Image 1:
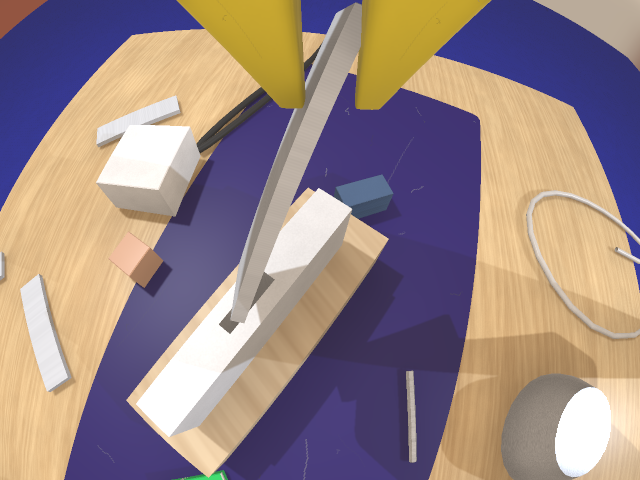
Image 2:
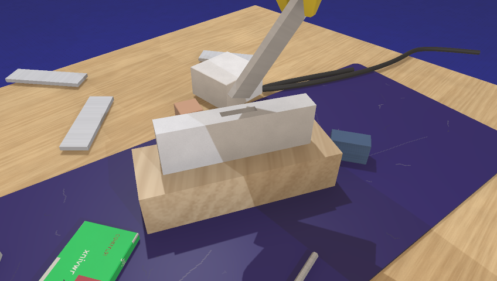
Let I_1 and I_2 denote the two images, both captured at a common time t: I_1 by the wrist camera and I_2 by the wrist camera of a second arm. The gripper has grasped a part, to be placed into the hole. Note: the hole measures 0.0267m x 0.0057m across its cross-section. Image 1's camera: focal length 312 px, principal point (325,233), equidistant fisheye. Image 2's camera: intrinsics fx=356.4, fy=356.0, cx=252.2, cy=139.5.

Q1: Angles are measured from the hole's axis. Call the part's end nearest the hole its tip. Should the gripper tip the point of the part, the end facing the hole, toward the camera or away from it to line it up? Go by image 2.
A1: Away from it

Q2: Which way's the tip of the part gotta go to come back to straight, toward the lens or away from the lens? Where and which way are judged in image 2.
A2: Away

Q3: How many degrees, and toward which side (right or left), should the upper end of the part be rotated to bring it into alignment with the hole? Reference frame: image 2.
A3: 33° to the left
